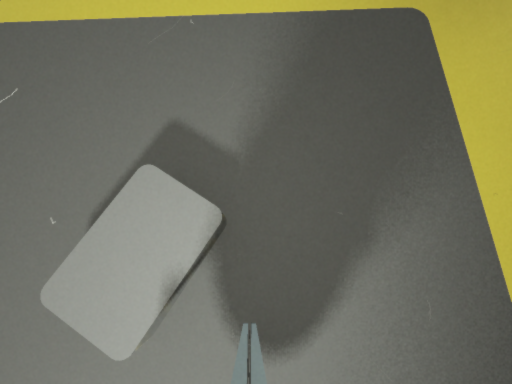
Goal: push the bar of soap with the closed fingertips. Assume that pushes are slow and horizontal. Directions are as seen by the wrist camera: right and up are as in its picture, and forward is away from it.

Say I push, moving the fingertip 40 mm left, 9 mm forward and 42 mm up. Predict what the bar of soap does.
It slides, and turns counterclockwise by about 15° (seen from above).

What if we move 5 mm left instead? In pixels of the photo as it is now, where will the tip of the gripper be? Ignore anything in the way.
[239, 326]
